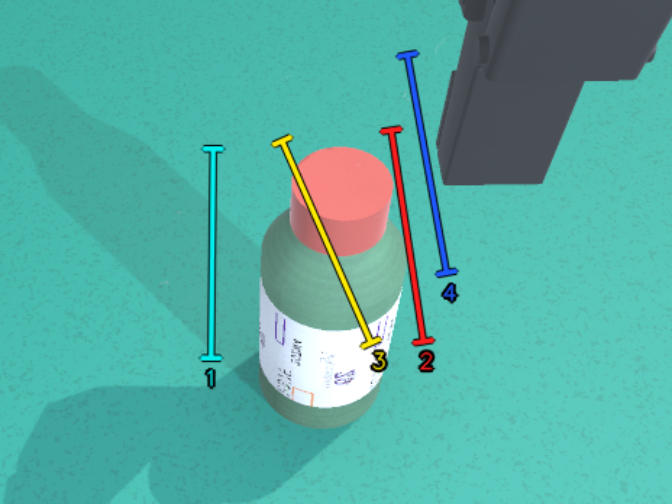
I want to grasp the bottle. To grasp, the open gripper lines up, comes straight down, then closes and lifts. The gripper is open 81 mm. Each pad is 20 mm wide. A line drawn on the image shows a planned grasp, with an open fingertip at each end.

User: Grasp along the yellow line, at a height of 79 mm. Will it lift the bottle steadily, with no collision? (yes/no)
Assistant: yes
